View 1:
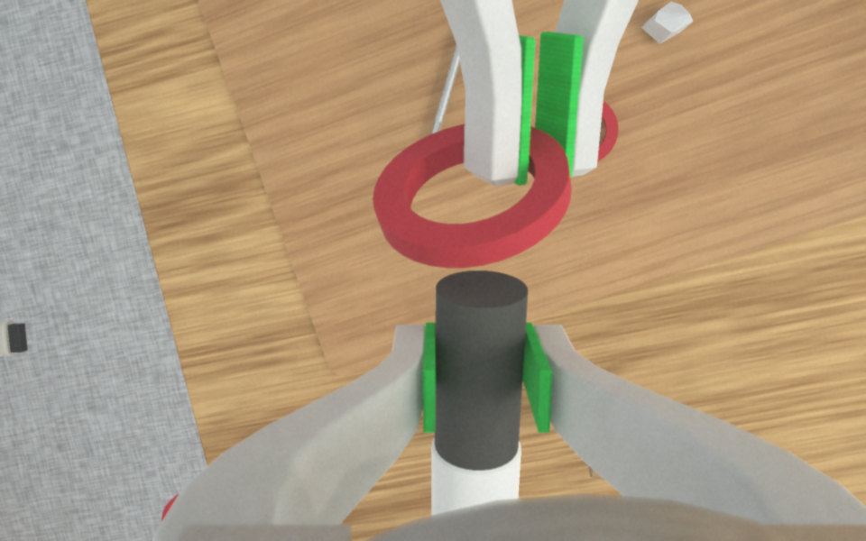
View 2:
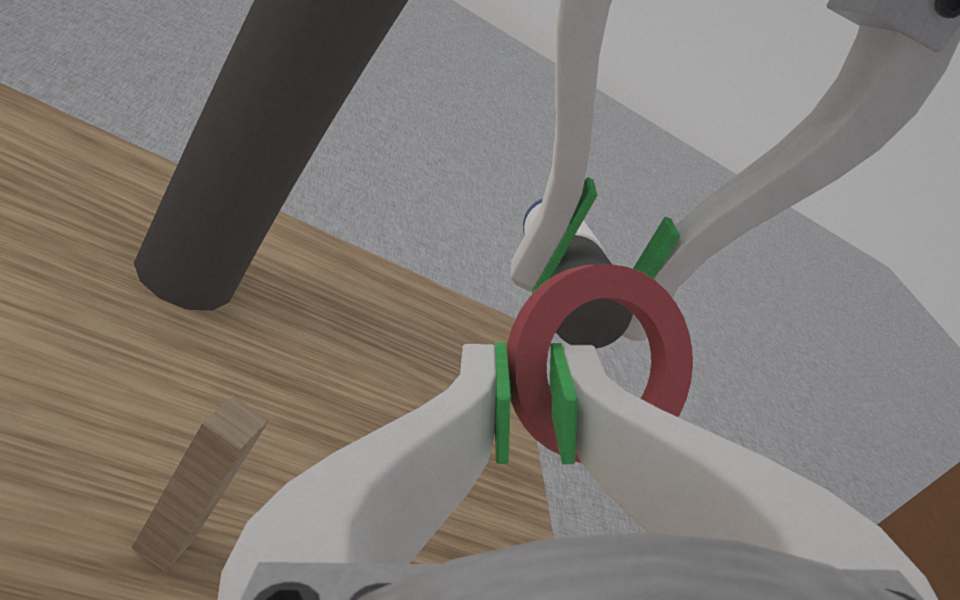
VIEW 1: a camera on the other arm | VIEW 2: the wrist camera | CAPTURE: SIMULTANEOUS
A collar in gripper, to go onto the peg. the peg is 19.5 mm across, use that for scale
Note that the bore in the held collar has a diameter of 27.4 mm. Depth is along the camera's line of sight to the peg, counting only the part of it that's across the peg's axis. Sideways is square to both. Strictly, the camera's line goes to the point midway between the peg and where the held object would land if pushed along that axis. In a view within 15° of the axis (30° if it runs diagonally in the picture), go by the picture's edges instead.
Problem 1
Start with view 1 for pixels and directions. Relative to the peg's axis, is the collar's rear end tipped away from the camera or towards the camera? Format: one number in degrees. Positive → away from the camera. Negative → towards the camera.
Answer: -23

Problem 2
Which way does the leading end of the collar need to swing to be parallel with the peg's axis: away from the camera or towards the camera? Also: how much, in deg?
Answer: 23° towards

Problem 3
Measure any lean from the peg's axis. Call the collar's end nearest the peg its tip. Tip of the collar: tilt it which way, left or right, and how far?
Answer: 11° to the left

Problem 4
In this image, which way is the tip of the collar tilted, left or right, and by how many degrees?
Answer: Right, 11 degrees

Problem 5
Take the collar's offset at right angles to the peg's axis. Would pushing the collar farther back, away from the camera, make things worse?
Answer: Yes

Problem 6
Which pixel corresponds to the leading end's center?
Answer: (473, 199)

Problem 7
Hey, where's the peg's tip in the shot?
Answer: (481, 288)

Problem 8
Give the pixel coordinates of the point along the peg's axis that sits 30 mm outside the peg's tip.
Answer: (486, 147)

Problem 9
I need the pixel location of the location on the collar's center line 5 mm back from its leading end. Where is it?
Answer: (469, 181)

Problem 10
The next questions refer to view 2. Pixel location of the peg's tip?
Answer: (590, 308)

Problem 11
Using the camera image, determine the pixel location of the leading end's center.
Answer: (594, 362)

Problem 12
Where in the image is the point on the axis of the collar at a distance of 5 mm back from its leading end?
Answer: (606, 364)

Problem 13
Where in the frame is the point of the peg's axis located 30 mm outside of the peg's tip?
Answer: (611, 351)

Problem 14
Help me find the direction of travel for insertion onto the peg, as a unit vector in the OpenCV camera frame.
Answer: [0.00, -0.26, 0.97]

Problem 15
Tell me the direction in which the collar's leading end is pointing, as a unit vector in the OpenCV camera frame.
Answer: [-0.36, -0.01, 0.93]

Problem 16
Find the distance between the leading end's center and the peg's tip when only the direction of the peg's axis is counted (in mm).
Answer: 17

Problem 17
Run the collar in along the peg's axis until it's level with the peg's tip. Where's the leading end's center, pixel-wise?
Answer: (584, 336)

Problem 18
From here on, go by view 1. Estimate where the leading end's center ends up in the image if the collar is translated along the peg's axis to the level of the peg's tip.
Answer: (471, 275)

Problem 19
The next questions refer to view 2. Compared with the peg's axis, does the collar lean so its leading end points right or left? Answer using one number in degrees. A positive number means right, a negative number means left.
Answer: -25

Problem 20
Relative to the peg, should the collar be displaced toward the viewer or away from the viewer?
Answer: Toward the viewer

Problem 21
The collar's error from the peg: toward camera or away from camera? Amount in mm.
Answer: Away from camera, 6 mm.
